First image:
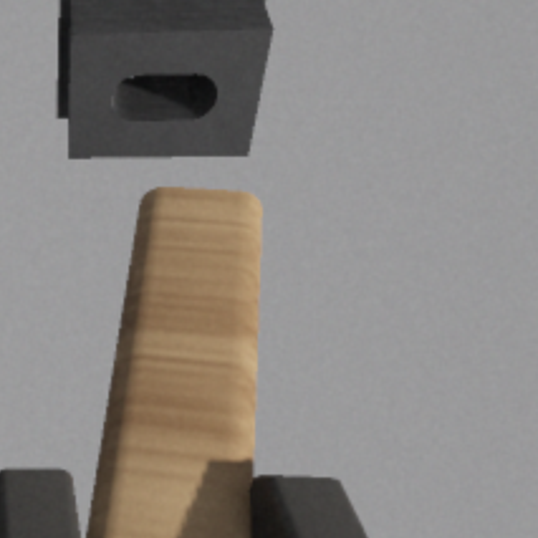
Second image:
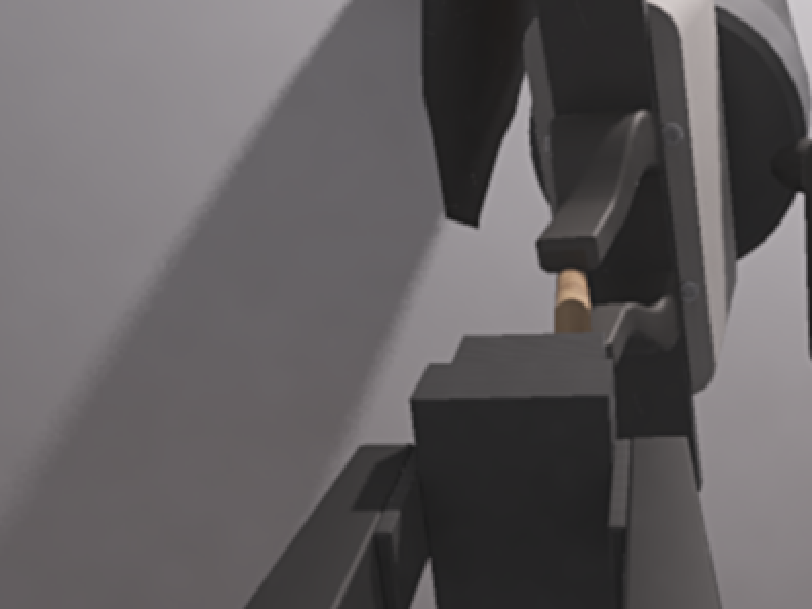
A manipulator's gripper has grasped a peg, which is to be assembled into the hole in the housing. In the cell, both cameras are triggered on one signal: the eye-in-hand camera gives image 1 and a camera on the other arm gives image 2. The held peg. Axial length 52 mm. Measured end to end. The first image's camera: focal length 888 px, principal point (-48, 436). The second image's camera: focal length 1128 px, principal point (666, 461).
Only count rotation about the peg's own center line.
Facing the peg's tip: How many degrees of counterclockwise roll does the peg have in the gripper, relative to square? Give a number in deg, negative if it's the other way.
-7

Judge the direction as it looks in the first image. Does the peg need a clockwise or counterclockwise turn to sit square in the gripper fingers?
clockwise

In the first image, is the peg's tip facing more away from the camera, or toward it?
away
